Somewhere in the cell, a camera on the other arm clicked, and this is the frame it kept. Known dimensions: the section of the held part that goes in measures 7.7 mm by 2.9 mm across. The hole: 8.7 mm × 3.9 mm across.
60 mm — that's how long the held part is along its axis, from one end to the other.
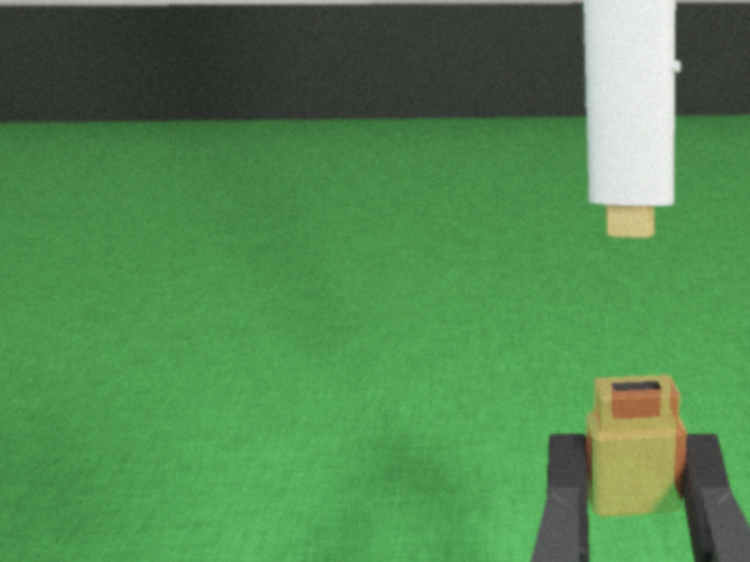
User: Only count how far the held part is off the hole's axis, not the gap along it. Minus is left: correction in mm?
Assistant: 1.6 mm
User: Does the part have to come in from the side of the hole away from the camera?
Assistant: Yes
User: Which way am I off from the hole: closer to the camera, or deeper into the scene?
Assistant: Deeper into the scene.
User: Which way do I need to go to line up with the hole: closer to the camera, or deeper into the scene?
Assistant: Closer to the camera.
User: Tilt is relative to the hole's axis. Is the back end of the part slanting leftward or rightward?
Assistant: It slants leftward.
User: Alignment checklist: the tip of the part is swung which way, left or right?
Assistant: right
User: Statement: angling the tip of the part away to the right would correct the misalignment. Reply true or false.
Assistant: false
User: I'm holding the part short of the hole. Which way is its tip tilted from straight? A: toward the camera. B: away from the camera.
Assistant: A
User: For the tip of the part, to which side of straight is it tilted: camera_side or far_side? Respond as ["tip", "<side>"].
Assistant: ["tip", "camera_side"]
